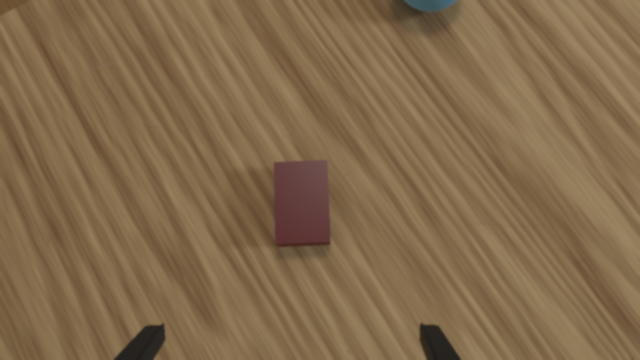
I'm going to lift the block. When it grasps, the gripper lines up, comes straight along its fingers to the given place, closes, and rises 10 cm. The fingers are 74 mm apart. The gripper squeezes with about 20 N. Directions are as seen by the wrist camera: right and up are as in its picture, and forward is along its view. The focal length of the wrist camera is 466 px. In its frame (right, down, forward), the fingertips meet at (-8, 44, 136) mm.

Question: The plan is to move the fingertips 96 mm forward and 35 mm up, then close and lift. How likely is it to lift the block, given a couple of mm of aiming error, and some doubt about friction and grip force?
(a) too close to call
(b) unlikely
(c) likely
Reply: c

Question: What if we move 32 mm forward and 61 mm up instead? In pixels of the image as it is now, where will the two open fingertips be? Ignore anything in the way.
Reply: (194, 133) and (400, 132)

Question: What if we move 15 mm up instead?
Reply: (165, 279) and (419, 279)

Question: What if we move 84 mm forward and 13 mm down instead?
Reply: (224, 300) and (381, 300)

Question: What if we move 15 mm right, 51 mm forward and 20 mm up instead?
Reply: (244, 241) and (428, 240)

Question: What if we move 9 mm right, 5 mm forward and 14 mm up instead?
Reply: (199, 281) and (445, 280)

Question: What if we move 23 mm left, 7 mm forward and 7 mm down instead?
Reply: (98, 346) and (339, 345)
